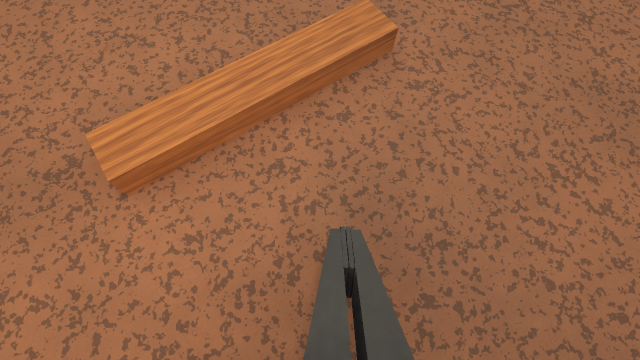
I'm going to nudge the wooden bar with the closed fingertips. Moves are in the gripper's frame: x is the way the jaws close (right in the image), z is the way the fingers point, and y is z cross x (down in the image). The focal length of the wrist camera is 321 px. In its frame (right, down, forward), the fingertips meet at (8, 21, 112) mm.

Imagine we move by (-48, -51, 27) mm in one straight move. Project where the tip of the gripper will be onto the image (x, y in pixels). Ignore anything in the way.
(211, 70)

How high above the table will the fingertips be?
32 mm

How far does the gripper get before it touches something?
All the way
